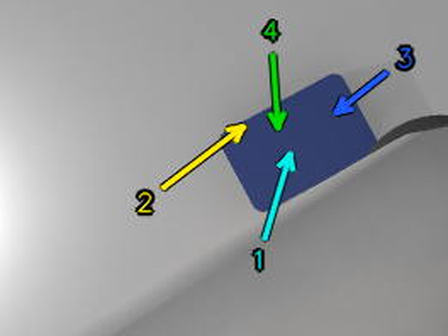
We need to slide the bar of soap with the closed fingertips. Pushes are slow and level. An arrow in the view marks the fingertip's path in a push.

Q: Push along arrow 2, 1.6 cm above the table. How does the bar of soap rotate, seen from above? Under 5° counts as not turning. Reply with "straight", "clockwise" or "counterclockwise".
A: clockwise
